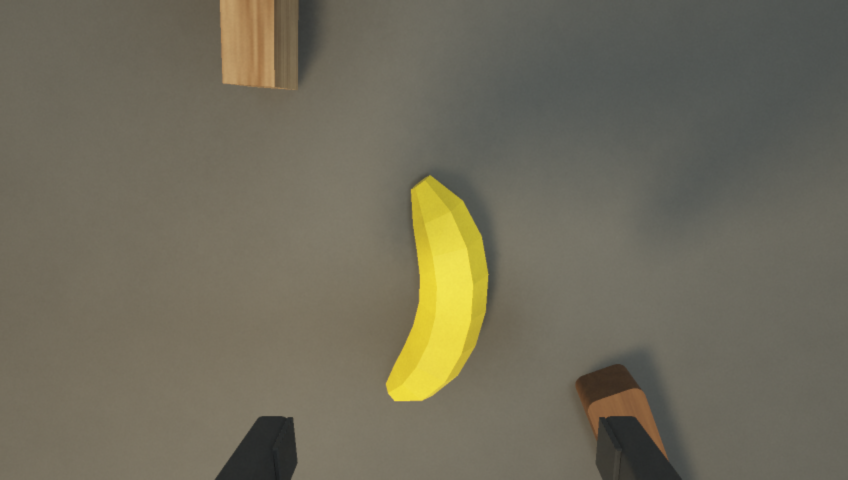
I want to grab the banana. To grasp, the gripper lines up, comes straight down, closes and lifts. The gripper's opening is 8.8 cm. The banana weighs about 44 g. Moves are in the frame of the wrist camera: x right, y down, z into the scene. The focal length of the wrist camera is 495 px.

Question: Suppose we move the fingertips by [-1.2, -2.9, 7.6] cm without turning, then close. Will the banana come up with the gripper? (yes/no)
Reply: yes

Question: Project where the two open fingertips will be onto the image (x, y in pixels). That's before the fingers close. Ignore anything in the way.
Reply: [311, 306] and [509, 304]

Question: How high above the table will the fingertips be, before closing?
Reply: 1.0 cm

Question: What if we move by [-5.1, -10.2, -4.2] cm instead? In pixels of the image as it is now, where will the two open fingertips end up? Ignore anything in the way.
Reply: [3, 34] and [418, 22]

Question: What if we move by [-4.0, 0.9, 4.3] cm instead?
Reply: [219, 417] and [450, 417]

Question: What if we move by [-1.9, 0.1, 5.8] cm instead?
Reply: [287, 385] and [501, 385]

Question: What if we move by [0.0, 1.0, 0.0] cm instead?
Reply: [295, 473] and [596, 474]

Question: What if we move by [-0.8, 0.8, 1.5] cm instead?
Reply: [282, 444] and [554, 445]
